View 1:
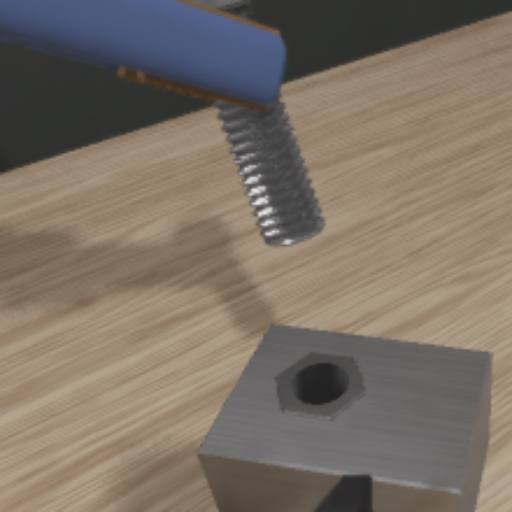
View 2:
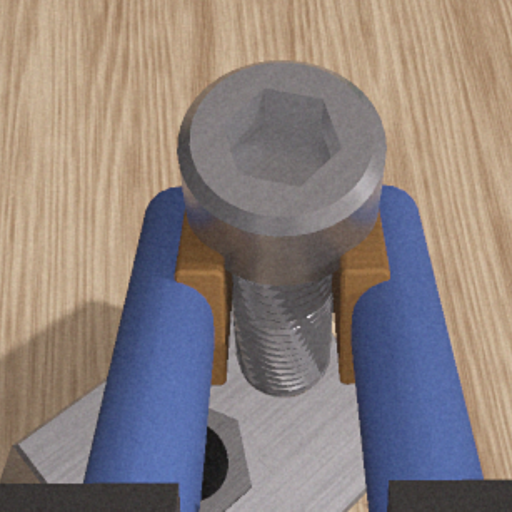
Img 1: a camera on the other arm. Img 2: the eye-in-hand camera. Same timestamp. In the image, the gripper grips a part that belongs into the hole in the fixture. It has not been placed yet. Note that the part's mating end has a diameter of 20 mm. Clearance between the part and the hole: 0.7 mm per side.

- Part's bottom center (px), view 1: [295, 234]
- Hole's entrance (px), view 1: [320, 383]
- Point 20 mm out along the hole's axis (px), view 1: [312, 343]
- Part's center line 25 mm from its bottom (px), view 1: [267, 155]
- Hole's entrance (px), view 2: [188, 460]
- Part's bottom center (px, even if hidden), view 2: [283, 354]
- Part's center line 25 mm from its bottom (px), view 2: [282, 303]
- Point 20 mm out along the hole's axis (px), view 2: [208, 432]
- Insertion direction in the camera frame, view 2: [-0.31, 0.57, 0.76]
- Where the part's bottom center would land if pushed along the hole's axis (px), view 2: [200, 462]
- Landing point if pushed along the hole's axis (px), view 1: [323, 388]

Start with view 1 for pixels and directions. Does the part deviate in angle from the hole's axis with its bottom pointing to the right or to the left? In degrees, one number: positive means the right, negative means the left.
8.8

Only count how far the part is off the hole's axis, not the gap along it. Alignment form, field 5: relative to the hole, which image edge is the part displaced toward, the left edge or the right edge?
Right edge

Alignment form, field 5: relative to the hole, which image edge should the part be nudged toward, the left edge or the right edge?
Left edge

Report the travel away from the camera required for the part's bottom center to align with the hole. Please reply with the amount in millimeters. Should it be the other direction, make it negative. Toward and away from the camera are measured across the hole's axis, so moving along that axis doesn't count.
3.2

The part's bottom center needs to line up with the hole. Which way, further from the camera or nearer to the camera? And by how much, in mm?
Further, 3.2 mm

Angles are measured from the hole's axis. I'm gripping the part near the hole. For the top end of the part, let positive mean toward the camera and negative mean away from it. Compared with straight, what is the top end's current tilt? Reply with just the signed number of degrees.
-16.3

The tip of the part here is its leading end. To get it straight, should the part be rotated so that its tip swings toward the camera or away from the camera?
Away from the camera
